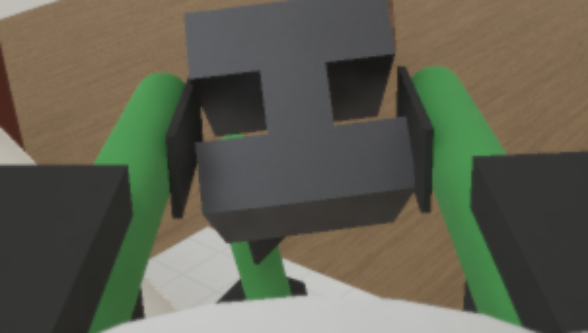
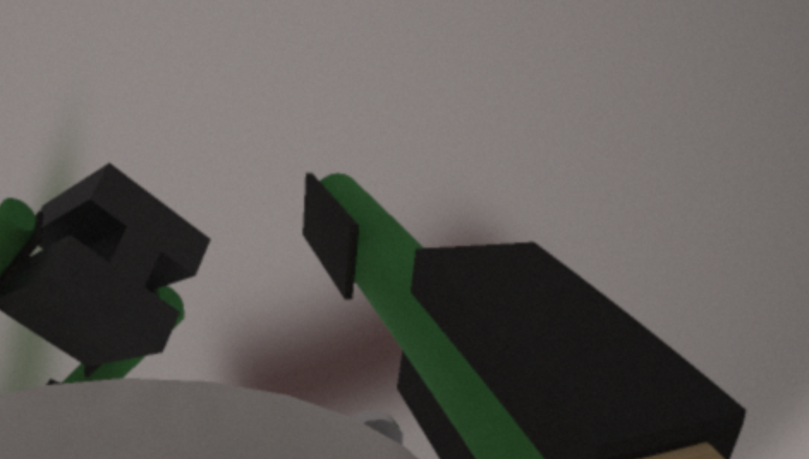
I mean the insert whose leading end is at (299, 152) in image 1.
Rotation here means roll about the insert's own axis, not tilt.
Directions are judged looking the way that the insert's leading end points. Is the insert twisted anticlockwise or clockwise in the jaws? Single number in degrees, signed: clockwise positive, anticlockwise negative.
-6
